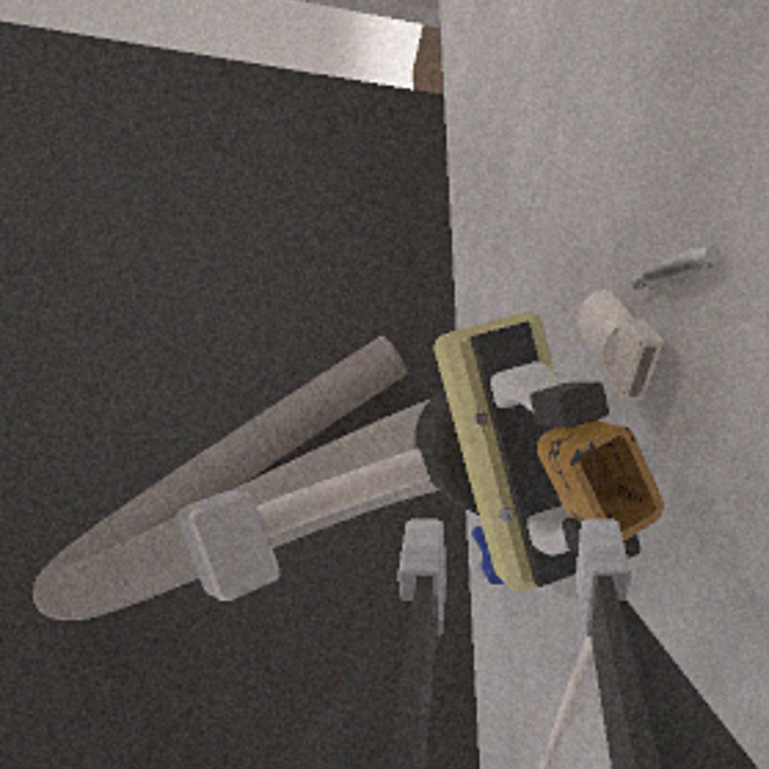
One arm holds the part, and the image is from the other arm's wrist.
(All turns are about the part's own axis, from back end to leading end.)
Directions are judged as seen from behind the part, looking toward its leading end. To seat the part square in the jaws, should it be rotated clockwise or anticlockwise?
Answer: anticlockwise
